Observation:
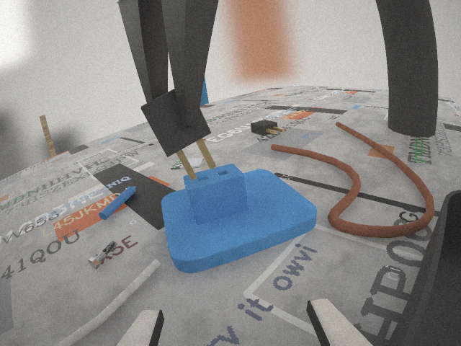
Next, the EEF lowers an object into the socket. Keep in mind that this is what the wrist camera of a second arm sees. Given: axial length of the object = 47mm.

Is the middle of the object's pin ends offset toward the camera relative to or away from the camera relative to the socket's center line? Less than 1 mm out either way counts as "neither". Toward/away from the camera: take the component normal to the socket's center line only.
toward
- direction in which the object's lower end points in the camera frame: [0.39, 0.82, 0.42]
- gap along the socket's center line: 3.9 mm
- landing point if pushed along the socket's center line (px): [204, 178]
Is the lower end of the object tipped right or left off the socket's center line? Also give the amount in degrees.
right, 15.7°
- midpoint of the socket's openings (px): [212, 175]
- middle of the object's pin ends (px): [203, 172]
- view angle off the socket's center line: 65.6°
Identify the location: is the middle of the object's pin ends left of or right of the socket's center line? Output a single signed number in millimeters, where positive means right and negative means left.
-4.7
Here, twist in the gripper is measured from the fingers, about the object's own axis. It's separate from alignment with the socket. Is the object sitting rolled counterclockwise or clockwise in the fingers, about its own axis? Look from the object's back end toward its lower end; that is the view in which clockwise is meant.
clockwise
